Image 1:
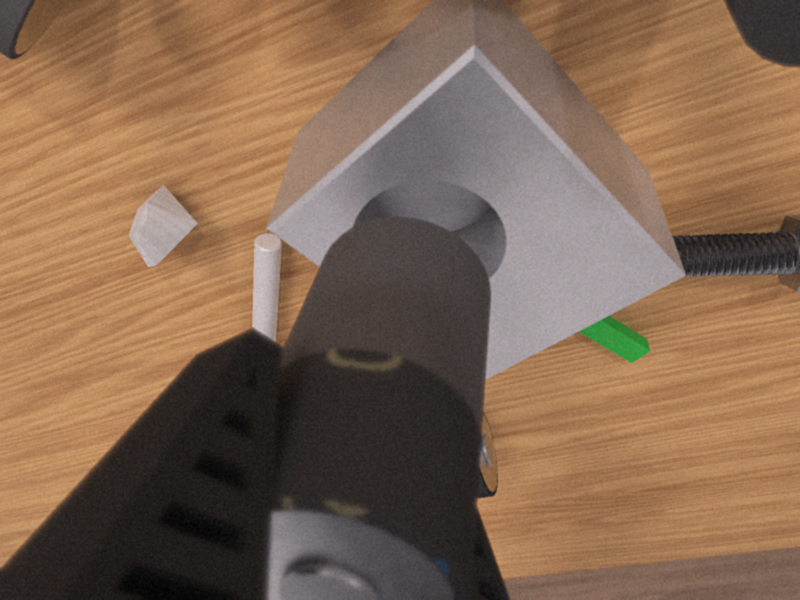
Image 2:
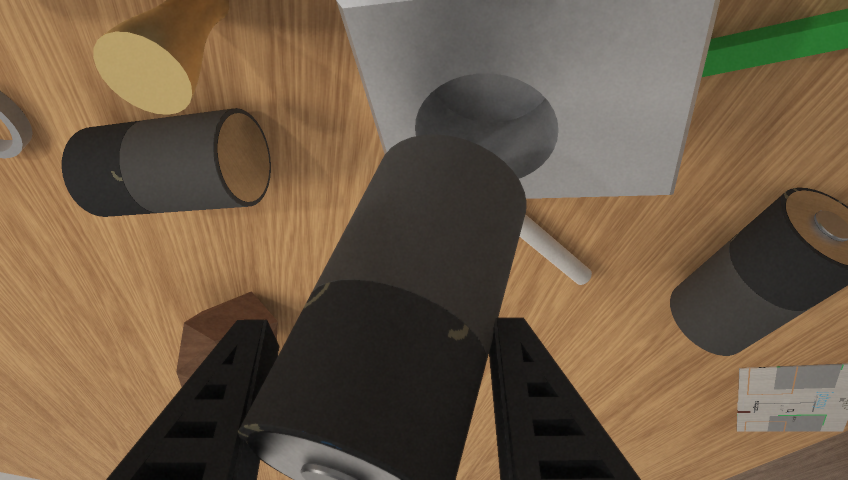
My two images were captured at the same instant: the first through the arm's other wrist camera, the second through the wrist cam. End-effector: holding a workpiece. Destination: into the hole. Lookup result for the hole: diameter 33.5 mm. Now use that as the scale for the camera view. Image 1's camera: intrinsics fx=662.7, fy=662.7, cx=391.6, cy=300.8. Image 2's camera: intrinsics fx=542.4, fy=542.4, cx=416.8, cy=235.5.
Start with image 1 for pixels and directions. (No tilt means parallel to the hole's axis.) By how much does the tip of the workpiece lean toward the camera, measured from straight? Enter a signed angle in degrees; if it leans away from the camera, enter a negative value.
-8°
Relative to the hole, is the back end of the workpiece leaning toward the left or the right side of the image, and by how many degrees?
Toward the left side, 5 degrees
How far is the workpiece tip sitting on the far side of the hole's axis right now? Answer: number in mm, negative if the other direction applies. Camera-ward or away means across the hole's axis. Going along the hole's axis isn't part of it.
-5
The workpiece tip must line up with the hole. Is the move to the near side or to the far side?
Far side
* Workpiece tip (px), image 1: (403, 291)
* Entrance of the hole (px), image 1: (428, 245)
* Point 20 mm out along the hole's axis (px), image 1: (424, 311)
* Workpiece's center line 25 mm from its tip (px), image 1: (381, 381)
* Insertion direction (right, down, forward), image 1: [0.07, -0.70, 0.71]
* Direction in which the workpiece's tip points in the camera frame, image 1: [0.16, -0.59, 0.79]
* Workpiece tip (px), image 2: (450, 194)
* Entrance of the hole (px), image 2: (485, 134)
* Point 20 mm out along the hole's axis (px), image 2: (479, 196)
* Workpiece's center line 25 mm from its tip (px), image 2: (414, 286)
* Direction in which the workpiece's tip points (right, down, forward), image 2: [0.31, -0.74, 0.60]
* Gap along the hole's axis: 20 mm
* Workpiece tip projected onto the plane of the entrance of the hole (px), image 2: (458, 134)
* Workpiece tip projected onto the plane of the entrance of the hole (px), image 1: (409, 227)
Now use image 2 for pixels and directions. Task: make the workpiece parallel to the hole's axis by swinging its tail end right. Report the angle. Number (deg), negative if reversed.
10
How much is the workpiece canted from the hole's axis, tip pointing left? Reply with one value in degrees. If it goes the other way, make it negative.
-10
